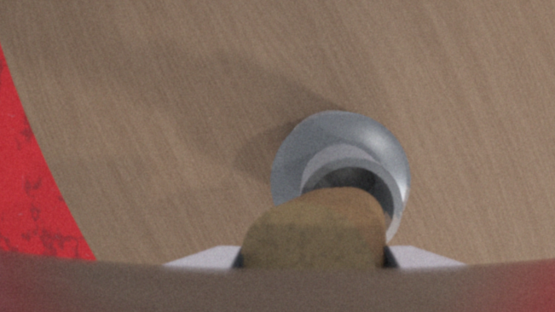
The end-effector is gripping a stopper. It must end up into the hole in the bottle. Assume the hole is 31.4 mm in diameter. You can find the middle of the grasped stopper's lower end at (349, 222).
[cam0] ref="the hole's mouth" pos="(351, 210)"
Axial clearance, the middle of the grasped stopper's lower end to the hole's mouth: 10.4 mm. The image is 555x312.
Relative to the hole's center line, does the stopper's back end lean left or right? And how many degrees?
left, 16°
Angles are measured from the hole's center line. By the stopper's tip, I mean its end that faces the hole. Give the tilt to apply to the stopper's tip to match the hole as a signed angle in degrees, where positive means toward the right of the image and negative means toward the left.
-16°
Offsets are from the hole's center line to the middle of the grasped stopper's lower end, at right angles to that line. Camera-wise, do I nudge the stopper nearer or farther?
nearer
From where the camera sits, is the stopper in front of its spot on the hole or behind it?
behind
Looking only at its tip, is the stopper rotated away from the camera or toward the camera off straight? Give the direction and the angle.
Away from the camera, 7°
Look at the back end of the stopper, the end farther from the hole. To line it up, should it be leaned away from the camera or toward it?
Away
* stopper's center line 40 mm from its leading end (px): (312, 263)
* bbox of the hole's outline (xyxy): [307, 166, 394, 251]
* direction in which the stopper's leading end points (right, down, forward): [0.30, -0.13, 0.94]
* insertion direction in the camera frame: [0.00, -0.16, 0.99]
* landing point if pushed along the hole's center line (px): (347, 214)
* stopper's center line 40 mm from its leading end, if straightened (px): (363, 268)
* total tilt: 18°
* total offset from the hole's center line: 2.0 mm
